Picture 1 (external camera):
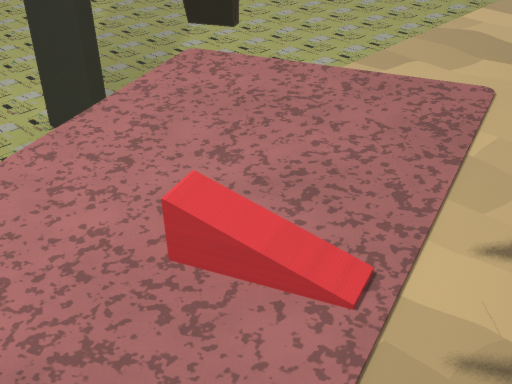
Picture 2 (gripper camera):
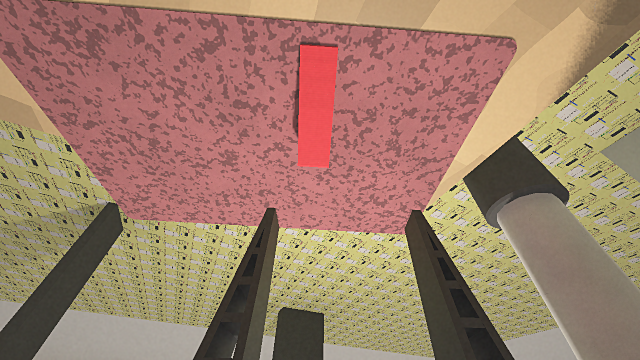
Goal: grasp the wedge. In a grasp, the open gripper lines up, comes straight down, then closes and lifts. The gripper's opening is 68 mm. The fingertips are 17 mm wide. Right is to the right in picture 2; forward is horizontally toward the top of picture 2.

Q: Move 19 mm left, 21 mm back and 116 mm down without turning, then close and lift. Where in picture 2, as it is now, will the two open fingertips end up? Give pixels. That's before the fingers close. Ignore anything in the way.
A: [277, 129] and [351, 130]

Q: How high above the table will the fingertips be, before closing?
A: 24 mm

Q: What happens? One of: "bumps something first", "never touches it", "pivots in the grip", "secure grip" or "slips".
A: secure grip

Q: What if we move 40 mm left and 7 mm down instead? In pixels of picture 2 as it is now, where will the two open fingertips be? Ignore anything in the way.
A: [205, 205] and [330, 207]

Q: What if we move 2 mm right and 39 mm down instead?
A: [289, 168] and [396, 169]

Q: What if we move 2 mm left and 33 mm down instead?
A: [282, 174] and [392, 176]

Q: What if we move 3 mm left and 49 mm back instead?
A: [281, 262] and [384, 264]

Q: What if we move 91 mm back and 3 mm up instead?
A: [291, 292] and [379, 294]

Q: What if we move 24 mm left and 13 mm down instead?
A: [238, 198] and [359, 200]

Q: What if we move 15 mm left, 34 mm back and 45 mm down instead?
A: [271, 196] and [362, 197]

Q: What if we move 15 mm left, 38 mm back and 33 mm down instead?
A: [269, 212] and [363, 214]
